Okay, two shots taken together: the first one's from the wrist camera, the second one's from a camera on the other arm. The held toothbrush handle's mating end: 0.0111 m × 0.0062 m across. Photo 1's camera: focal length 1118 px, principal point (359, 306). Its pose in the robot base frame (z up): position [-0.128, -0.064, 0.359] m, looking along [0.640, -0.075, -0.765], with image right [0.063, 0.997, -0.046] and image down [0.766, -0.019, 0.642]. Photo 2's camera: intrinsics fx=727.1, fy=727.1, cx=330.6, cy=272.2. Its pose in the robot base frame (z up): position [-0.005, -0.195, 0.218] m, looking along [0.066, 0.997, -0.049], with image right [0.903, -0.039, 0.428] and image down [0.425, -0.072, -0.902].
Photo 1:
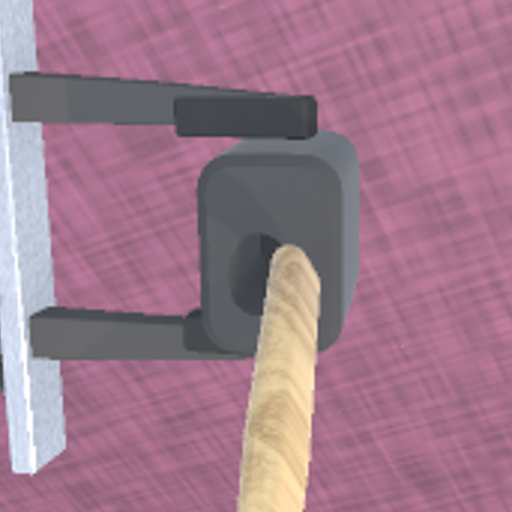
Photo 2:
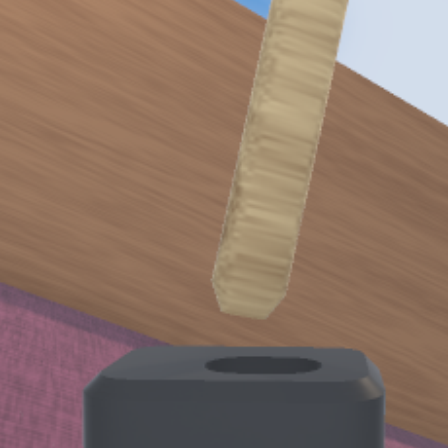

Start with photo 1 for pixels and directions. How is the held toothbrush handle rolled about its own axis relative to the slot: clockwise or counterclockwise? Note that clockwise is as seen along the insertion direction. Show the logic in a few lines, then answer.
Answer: Across its leading end, its midline runs from (287, 267) to (306, 259)
Matched to the slot, that would run from (286, 263) to (307, 263)
So it's rolled about 26° counterclockwise
Final answer: counterclockwise

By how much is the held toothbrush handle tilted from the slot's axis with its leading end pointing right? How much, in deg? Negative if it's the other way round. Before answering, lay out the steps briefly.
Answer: Leading end at (297, 263)
50 mm back along its center line: (280, 411)
If it were straight, that would be at (249, 345)
The difference has a component of 28.3 px right
At about 7.21 px/mm, that's 28.3 / 7.21 = 3.9 mm
Its back end leans asin(3.9 / 50) = 4° that way, so its leading end points left
Final answer: -4

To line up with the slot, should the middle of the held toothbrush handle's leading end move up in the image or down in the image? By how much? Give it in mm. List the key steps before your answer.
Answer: Leading end at (297, 263), slot at (258, 275)
Gap along the axis ≈ 5.5 mm
Pushed straight in, it lands at (300, 256)
Its miss has a component of 19.3 px up in the image
Scale that way ≈ 5.25 px/mm
Offset = 19.3 / 5.25 = 3.7 mm
Final answer: 3.7 mm down

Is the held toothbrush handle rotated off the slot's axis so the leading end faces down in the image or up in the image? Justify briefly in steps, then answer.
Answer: Leading end at (297, 263)
50 mm back along its center line: (280, 411)
If it were straight, that would be at (249, 345)
The difference has a component of 67.6 px down in the image
At about 6.85 px/mm, that's 67.6 / 6.85 = 9.9 mm
Its back end leans asin(9.9 / 50) = 11° that way, so its leading end points up in the image
Final answer: up
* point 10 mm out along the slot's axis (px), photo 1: (249, 288)
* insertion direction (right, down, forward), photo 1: [0.08, -0.26, 0.96]
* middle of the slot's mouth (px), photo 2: (263, 364)
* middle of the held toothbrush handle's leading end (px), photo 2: (243, 315)
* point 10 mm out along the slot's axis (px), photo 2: (263, 290)
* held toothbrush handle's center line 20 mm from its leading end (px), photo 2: (272, 179)
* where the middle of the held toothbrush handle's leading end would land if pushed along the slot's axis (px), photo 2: (243, 353)
